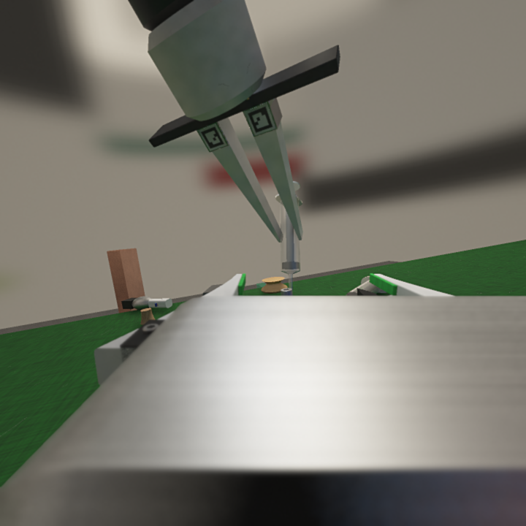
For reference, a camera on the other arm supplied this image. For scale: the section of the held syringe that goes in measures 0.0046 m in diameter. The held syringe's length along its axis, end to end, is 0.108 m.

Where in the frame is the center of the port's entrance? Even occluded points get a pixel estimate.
x=286, y=289
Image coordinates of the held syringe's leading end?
x=290, y=290
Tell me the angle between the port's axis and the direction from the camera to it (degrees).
75.9°
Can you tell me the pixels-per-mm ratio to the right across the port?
1.0
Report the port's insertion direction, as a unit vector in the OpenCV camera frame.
[0.12, 0.99, 0.12]
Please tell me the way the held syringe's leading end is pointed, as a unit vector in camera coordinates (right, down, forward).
[0.00, 0.99, -0.12]
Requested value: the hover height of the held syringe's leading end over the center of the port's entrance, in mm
1.7 mm
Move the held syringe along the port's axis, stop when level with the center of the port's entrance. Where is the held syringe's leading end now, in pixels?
x=291, y=291
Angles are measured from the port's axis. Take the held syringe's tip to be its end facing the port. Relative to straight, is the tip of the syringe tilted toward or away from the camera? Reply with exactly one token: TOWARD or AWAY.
TOWARD
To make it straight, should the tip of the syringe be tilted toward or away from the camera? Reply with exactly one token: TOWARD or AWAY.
AWAY
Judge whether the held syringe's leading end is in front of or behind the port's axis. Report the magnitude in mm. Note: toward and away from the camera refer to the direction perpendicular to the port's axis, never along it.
Unclear from this view: probably between 14.0 mm in front and 4.0 mm behind. I'd look again from closer, or from another side.
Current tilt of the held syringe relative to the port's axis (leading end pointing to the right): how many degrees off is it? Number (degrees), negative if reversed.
-5.0
